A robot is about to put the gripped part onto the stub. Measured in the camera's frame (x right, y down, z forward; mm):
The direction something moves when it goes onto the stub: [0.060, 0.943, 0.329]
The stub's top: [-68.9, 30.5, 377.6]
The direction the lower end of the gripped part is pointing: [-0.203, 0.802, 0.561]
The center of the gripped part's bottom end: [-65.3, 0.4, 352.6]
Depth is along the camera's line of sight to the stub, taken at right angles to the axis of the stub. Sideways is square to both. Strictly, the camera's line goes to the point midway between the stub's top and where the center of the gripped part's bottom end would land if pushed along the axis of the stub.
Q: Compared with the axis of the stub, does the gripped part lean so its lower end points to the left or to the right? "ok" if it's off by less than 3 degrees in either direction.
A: left

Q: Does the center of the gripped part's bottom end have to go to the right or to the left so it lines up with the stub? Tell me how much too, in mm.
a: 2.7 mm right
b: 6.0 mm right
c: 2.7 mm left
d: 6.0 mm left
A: c

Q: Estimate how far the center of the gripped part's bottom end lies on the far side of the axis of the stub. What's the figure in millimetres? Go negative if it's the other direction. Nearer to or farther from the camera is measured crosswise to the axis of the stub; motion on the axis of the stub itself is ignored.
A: -14.7

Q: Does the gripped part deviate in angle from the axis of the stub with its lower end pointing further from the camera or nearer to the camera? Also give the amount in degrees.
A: 19 degrees further
